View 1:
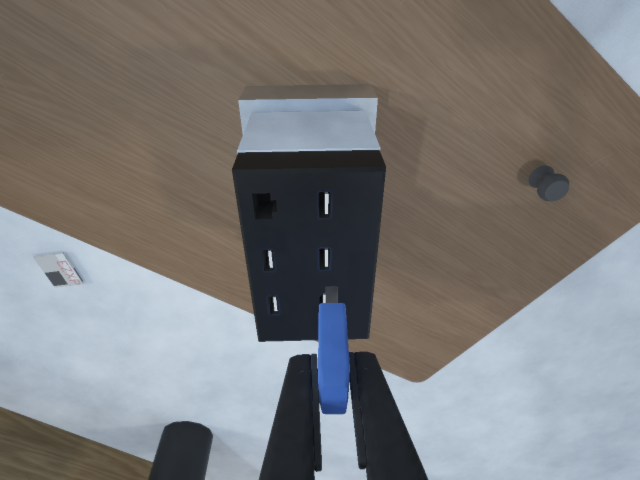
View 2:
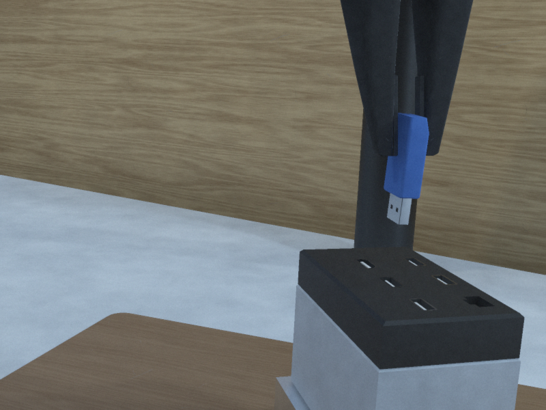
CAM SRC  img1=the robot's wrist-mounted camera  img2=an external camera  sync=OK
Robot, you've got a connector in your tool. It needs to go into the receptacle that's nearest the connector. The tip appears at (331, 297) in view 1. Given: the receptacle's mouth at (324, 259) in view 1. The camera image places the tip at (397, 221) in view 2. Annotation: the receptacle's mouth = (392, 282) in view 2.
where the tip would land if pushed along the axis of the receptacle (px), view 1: (328, 253)
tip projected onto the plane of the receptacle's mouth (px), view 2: (391, 284)
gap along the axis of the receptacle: 28.4 mm
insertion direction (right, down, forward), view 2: [-0.05, 0.98, 0.20]
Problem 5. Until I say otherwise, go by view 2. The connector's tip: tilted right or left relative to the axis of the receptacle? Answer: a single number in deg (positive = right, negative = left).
-3
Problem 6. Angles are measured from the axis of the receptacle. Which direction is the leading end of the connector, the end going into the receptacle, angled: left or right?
left
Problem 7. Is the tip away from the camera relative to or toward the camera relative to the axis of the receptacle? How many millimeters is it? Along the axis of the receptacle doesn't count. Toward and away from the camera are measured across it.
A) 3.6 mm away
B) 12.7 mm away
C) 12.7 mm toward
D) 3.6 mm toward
D
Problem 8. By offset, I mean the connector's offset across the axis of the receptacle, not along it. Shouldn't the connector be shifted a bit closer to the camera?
No
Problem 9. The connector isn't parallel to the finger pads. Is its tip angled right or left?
left
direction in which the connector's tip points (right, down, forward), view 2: [-0.09, 0.97, 0.23]
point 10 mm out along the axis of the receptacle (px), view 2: (393, 260)
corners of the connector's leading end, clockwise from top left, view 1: (325, 285), (337, 285), (336, 308), (325, 308)
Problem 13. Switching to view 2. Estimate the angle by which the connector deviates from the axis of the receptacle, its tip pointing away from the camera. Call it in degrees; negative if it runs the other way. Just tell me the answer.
1
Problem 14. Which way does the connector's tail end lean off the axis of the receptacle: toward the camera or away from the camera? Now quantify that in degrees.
toward, 1 degree
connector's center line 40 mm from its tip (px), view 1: (333, 385)
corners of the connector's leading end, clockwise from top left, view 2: (386, 217), (396, 217), (408, 225), (398, 225)
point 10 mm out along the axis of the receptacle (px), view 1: (325, 273)
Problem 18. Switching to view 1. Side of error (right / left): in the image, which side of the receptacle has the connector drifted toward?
Right
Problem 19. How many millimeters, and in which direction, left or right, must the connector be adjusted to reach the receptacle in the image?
1.8 mm, left
